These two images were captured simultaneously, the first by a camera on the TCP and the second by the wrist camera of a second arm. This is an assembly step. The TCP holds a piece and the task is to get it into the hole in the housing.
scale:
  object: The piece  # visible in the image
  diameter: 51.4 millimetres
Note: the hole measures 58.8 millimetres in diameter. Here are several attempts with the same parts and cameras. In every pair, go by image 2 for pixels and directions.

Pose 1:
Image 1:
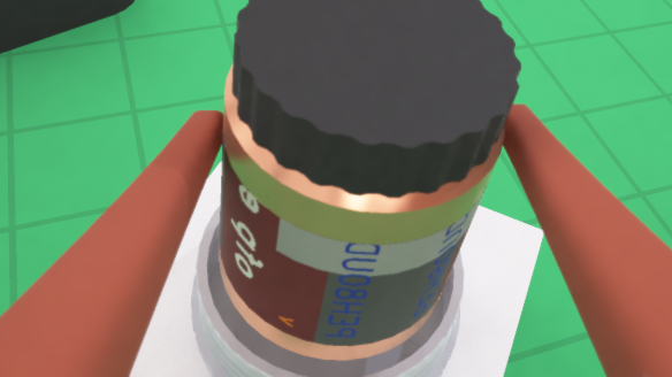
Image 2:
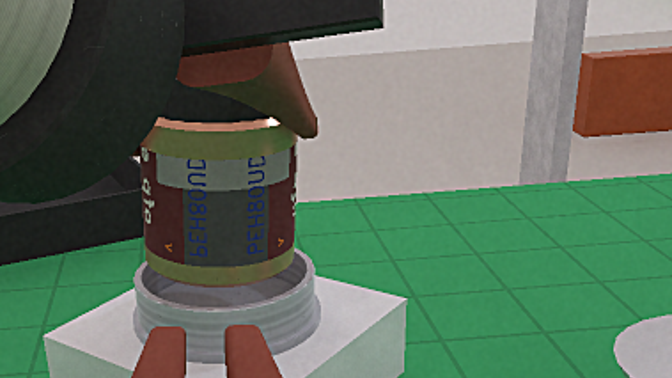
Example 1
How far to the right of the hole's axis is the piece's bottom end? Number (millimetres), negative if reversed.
-1.3
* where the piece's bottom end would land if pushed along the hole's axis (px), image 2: [220, 274]
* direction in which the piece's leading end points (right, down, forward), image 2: [0.02, 0.90, 0.44]

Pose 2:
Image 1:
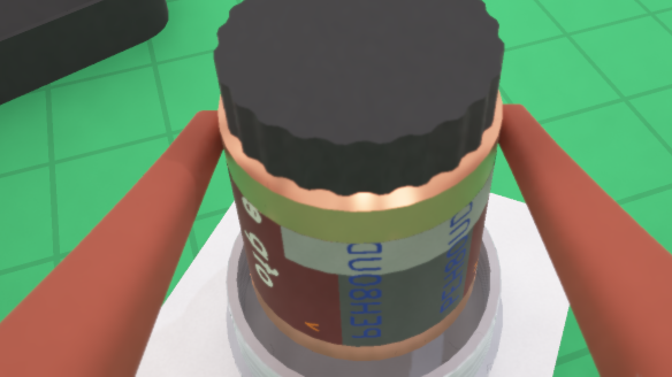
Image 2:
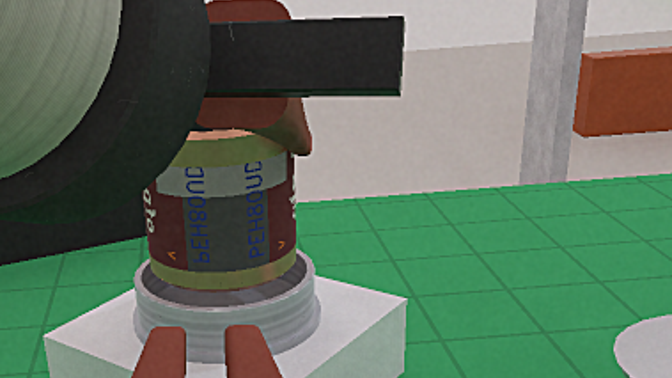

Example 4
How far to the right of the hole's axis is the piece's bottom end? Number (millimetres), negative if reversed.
0.0
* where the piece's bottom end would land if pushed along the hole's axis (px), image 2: [223, 270]
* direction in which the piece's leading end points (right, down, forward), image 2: [0.07, 0.90, 0.43]

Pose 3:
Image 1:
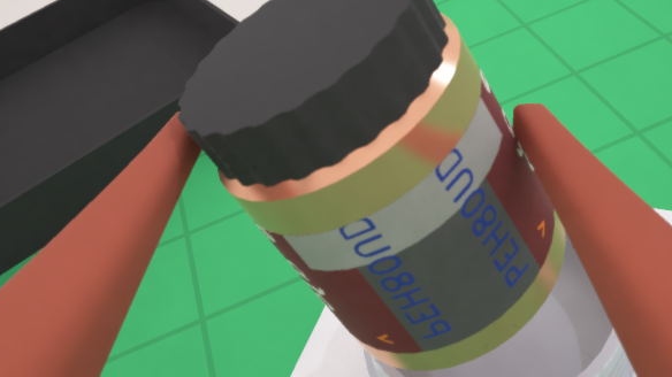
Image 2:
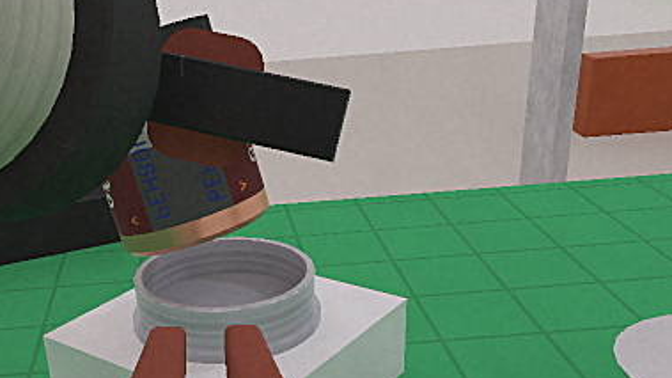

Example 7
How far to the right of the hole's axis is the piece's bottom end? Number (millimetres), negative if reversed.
-7.8
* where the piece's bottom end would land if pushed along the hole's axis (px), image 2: [202, 276]
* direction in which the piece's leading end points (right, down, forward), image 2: [0.31, 0.92, 0.25]

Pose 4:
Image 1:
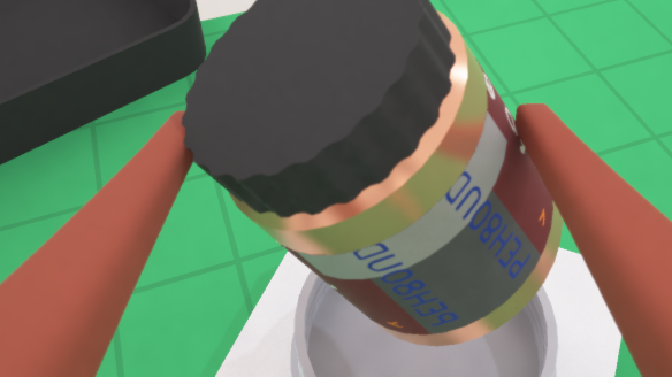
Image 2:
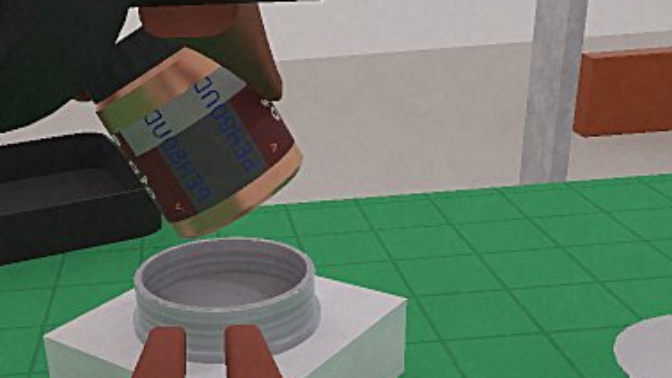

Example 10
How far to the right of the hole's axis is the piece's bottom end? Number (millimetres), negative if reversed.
+7.7
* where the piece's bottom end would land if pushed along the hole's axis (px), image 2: [244, 263]
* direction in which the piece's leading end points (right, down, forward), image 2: [0.53, 0.80, 0.28]

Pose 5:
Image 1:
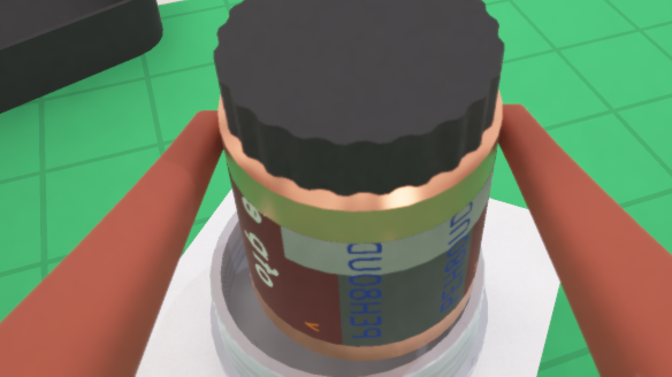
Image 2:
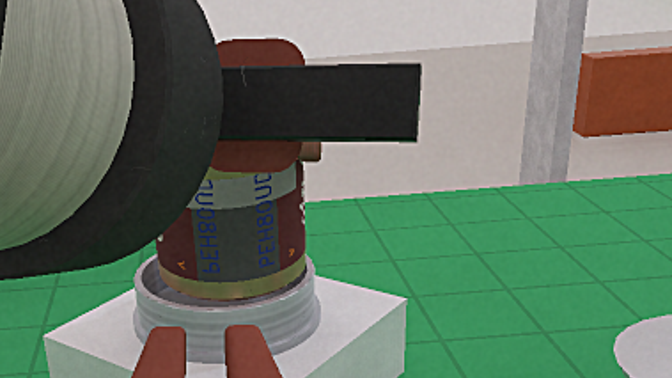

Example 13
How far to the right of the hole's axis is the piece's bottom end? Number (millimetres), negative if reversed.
+3.2
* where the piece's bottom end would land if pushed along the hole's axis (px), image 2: [232, 272]
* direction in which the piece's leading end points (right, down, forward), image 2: [0.09, 0.87, 0.48]

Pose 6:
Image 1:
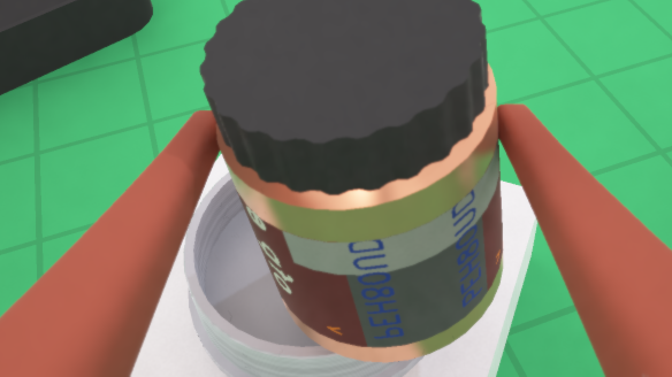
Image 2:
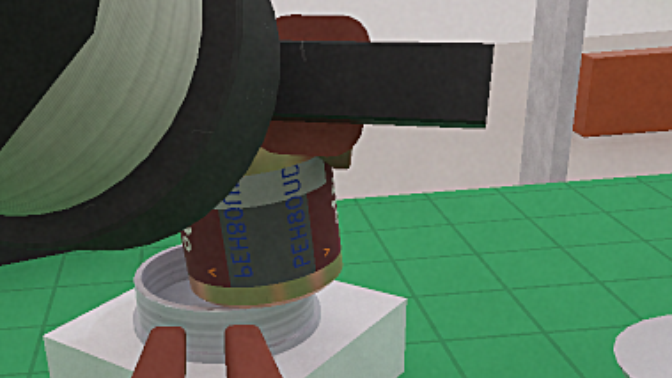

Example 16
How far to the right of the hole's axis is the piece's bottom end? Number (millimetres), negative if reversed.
+14.5
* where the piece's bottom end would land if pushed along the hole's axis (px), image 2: [266, 285]
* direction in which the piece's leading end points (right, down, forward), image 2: [0.16, 0.91, 0.39]
